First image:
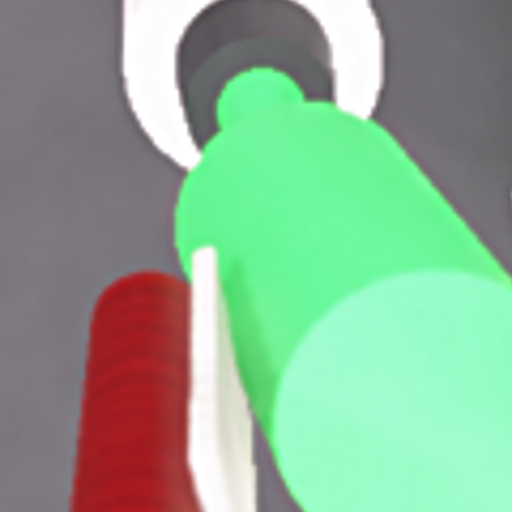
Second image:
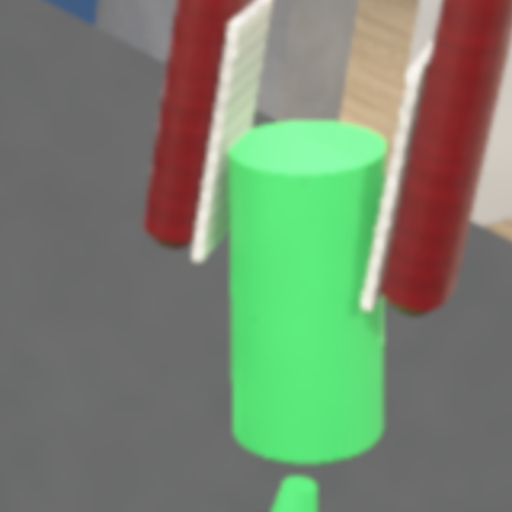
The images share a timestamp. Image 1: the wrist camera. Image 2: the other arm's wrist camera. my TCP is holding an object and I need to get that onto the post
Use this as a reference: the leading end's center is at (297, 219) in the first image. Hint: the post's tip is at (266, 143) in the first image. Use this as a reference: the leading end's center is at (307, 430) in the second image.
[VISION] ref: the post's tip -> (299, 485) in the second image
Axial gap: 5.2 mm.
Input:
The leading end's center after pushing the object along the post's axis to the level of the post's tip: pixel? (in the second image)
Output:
(301, 467)
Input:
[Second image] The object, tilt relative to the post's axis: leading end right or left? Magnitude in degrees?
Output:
Right, 8 degrees
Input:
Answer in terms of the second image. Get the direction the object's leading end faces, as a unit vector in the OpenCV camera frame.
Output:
[0.06, 0.89, 0.45]
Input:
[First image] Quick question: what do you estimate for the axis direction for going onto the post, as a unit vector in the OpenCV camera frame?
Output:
[-0.01, -0.29, 0.96]
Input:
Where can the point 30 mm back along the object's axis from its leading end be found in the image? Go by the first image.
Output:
(400, 377)
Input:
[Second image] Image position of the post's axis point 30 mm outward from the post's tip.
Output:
(338, 254)
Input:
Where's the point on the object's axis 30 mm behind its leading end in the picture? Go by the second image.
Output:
(307, 193)
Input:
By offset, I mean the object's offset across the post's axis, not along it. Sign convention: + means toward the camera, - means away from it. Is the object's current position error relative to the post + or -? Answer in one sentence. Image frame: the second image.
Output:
The error is -.
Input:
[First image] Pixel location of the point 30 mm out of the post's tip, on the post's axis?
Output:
(294, 310)
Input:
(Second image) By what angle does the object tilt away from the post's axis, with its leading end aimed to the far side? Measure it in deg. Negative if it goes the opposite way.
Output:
-1
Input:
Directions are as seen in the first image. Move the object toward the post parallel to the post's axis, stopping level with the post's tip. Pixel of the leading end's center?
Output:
(292, 192)
